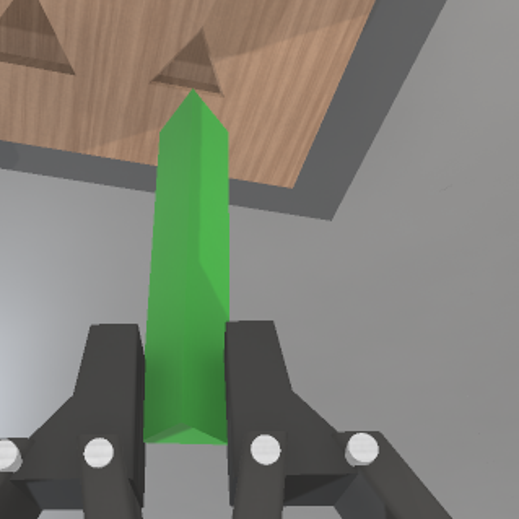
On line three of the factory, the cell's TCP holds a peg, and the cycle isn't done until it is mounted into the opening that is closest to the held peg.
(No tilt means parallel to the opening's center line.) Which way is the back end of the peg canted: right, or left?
It's canted left.
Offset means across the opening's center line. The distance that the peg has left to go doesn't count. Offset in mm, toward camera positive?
-7.8 mm
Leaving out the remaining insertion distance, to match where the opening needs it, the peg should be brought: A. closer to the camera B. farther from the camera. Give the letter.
A
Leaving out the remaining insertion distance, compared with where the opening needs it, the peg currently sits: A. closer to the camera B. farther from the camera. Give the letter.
B
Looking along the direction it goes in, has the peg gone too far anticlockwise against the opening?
Yes
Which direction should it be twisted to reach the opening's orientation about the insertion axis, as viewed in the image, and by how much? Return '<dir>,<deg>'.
clockwise,14
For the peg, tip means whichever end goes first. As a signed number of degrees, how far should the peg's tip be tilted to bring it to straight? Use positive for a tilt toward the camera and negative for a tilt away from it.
-14°
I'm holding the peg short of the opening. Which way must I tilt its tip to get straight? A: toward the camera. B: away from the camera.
B
